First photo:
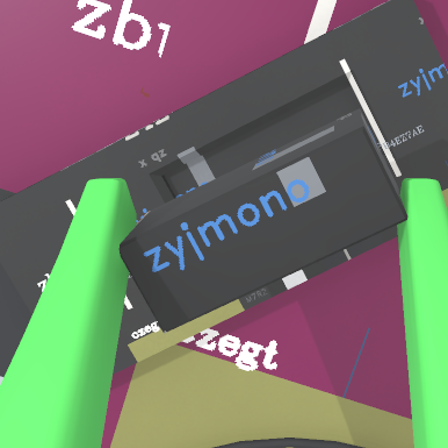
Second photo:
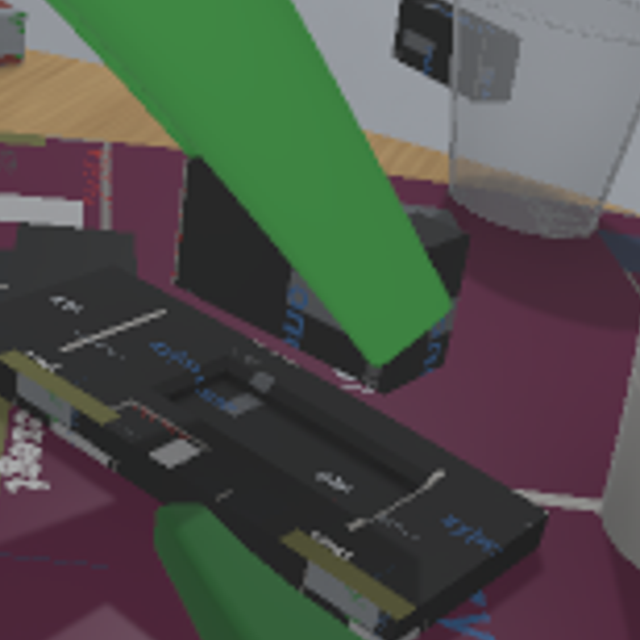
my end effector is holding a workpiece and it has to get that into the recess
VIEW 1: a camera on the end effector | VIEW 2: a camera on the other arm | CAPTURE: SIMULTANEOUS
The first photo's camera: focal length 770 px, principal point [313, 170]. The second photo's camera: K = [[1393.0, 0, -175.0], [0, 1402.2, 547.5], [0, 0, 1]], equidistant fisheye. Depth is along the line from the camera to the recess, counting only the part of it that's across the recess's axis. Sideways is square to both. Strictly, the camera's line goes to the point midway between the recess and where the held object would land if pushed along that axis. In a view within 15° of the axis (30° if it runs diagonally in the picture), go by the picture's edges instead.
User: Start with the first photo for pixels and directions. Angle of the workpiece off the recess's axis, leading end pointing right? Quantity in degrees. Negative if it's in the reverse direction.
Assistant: 1.3
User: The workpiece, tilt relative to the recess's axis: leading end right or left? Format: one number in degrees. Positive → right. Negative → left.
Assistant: 1.3
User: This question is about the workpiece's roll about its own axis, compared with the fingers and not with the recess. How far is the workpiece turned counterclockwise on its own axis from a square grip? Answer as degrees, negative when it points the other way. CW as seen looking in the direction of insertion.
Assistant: 26.4
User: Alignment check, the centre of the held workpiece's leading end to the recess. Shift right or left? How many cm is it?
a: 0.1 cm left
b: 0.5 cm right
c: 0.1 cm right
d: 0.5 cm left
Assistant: a
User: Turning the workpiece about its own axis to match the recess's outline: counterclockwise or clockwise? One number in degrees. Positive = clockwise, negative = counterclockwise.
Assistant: -0.5
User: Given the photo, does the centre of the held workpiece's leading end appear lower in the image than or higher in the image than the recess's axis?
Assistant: lower
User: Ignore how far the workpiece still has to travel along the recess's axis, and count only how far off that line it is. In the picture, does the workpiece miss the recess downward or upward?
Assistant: It misses downward in the picture.
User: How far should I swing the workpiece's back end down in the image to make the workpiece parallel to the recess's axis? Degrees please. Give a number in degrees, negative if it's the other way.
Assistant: -0.7
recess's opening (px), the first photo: [272, 166]
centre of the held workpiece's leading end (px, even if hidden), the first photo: [272, 199]
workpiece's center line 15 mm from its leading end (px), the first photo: [265, 218]
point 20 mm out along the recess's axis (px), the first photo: [266, 183]
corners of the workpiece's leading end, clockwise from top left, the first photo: [151, 212], [358, 111], [394, 186], [190, 282]
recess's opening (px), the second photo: [292, 432]
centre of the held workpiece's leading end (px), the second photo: [305, 325]
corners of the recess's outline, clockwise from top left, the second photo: [162, 389], [227, 361], [426, 478], [366, 514]
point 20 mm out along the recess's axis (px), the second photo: [310, 340]
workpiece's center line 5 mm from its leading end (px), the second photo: [308, 300]
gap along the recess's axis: 2.4 cm
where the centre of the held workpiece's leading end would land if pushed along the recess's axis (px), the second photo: [283, 437]
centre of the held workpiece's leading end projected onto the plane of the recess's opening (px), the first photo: [278, 176]
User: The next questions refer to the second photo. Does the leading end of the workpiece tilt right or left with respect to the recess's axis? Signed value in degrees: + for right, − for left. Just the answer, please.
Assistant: 1.3
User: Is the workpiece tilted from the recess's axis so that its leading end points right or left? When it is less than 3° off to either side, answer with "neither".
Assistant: neither
